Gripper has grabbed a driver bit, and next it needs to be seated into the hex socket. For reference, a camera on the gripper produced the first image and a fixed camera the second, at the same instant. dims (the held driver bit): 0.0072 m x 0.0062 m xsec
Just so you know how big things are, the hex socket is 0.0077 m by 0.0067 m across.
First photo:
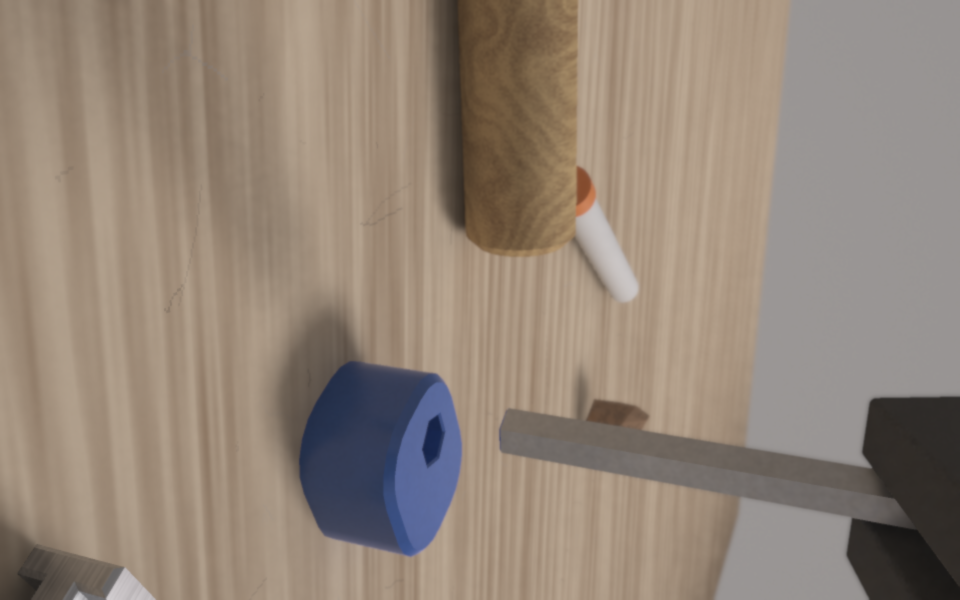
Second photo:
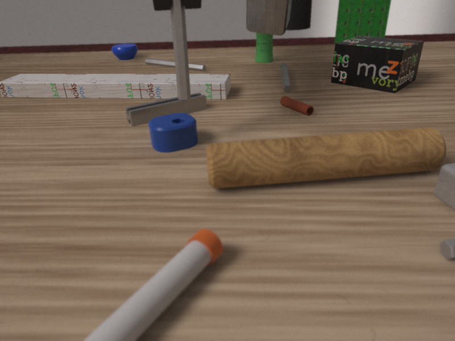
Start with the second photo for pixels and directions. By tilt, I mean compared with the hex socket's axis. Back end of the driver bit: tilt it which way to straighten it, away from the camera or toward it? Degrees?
Toward the camera, 2°
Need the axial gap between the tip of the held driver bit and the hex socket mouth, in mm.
11.9
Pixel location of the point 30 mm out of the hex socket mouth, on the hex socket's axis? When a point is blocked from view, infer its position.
(172, 67)
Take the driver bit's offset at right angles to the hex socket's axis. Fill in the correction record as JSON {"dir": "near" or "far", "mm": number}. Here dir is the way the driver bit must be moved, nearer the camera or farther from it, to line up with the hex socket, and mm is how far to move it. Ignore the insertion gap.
{"dir": "near", "mm": 1.1}
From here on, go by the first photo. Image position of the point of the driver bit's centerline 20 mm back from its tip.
(647, 455)
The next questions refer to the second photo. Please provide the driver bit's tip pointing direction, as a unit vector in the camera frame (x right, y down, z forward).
[0.02, 0.89, 0.45]
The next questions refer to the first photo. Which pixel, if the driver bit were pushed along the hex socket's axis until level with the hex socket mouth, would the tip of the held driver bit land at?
(428, 416)
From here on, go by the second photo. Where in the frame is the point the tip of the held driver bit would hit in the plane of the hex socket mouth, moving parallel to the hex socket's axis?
(186, 119)
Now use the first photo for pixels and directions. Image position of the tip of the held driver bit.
(506, 430)
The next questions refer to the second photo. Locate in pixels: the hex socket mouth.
(178, 120)
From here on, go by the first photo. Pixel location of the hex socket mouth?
(434, 440)
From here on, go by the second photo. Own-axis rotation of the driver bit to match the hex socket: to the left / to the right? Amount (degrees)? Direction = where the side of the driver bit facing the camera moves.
20° right
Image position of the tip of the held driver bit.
(184, 99)
